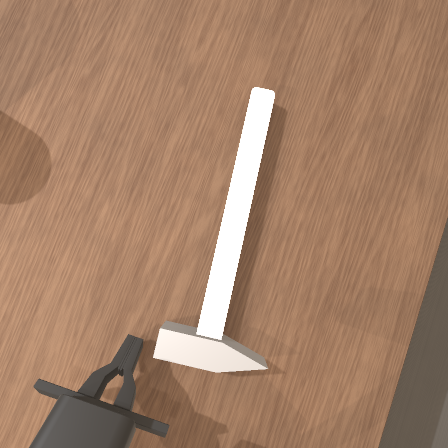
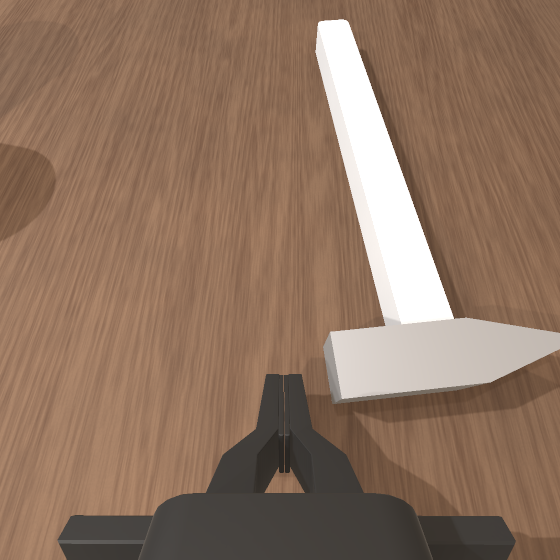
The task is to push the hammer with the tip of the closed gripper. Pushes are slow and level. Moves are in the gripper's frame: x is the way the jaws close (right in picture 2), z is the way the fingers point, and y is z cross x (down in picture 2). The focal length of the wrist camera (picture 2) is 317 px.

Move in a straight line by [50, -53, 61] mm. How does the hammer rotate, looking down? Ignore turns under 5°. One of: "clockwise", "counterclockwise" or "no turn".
clockwise

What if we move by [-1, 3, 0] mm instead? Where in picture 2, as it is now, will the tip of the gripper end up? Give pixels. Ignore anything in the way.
[281, 397]

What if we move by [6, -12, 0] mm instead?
[300, 368]
